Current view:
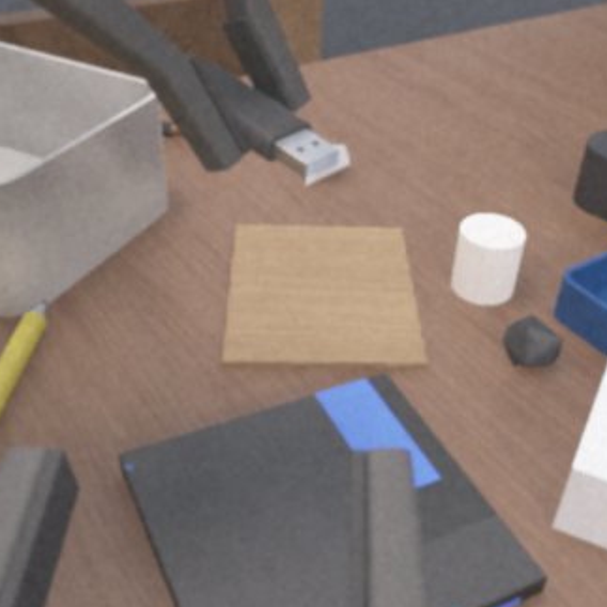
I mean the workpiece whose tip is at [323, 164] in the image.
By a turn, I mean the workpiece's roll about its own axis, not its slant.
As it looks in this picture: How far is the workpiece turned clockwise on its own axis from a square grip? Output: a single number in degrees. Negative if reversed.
13

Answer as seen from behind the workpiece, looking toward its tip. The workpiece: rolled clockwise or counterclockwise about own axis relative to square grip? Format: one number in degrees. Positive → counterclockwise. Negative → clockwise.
13
